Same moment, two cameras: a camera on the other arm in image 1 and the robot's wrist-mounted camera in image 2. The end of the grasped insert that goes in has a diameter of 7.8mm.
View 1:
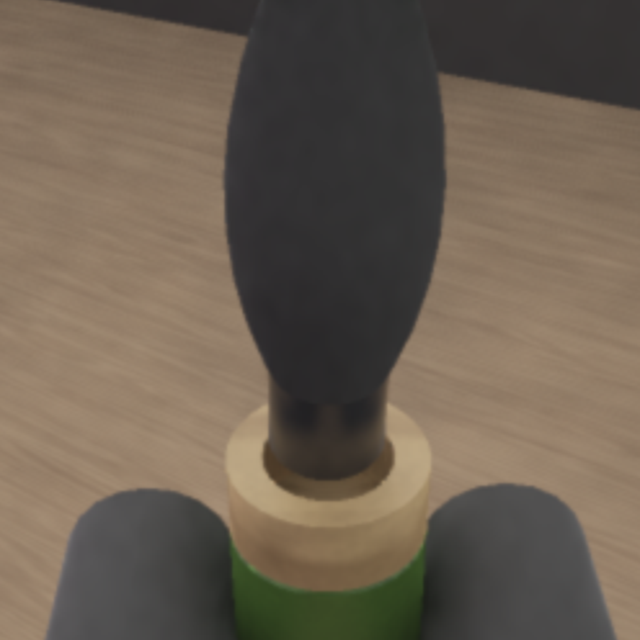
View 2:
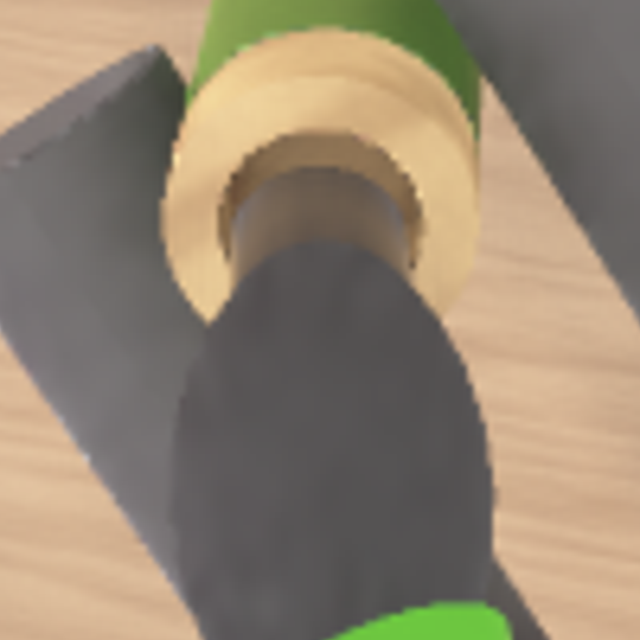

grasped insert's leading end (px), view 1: (326, 439)
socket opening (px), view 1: (328, 455)
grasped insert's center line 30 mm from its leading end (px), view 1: (338, 45)
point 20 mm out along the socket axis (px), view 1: (328, 201)
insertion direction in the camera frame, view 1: [0.01, 0.78, 0.63]
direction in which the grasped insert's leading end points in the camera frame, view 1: [-0.01, 0.71, 0.71]
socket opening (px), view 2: (320, 225)
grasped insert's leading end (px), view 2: (318, 241)
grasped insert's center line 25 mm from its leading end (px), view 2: (335, 552)
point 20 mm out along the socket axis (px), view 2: (295, 425)
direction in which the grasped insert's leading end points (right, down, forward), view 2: [-0.06, -0.52, 0.86]
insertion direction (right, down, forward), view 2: [0.02, -0.45, 0.89]
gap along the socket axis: 1.5 mm
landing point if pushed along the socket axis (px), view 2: (320, 228)
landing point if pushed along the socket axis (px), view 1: (326, 456)
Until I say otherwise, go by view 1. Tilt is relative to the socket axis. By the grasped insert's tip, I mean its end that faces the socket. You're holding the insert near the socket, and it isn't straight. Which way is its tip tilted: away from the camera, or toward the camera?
away
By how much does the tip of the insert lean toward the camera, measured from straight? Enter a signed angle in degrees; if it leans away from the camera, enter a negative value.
-6°
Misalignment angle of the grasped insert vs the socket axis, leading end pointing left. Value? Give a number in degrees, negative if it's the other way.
1
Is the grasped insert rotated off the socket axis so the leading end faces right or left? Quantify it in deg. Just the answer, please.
left, 1°
